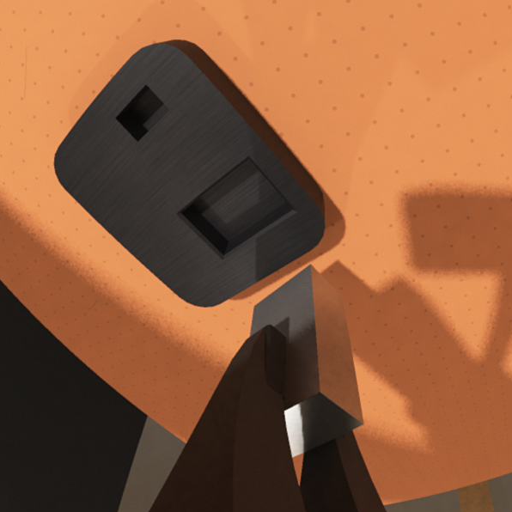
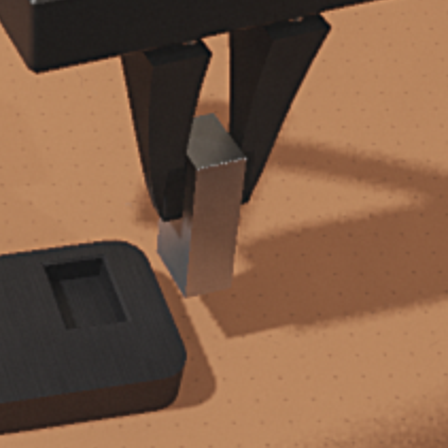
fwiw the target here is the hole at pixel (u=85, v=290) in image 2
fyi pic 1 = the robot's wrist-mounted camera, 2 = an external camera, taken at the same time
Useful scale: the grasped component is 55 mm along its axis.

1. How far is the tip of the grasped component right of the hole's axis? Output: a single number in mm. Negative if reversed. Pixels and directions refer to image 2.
35.0
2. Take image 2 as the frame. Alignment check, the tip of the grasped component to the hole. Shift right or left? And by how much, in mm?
35.0 mm left
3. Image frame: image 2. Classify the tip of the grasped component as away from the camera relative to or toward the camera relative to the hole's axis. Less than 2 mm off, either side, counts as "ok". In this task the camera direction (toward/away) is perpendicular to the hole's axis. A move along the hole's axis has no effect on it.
Away
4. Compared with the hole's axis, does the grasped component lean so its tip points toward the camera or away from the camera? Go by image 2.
Toward
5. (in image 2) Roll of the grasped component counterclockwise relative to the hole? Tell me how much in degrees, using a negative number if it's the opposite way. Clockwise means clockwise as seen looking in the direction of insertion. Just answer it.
3.9
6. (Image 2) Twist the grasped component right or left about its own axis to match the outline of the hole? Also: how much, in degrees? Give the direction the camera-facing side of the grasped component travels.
3.9° left
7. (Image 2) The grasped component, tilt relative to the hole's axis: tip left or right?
Right
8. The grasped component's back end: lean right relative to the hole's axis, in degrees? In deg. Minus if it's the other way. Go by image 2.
-5.9
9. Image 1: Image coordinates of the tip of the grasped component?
[297, 300]
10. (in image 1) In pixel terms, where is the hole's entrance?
[234, 212]
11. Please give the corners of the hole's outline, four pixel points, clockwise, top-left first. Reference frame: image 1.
[180, 214], [248, 160], [292, 211], [223, 257]
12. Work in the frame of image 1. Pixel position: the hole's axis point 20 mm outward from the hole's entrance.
[221, 247]
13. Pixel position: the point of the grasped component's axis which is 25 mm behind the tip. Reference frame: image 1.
[298, 349]
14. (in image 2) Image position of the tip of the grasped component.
[193, 269]
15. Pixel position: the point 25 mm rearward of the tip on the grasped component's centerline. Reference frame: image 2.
[198, 212]
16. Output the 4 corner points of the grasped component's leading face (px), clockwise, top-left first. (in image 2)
[156, 252], [201, 241], [231, 288], [185, 299]
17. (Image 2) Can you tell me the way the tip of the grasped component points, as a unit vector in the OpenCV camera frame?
[0.05, 0.67, 0.74]
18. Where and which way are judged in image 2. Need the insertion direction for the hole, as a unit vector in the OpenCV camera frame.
[-0.03, 0.60, 0.80]
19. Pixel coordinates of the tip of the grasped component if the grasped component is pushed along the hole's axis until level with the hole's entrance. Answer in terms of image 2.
[190, 282]
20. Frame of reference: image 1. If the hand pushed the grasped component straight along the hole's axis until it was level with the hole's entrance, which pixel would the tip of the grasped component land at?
[298, 289]
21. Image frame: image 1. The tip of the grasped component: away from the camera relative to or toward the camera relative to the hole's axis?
Away
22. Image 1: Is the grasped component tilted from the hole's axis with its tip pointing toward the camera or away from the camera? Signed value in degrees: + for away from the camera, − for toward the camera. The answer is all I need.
7.1
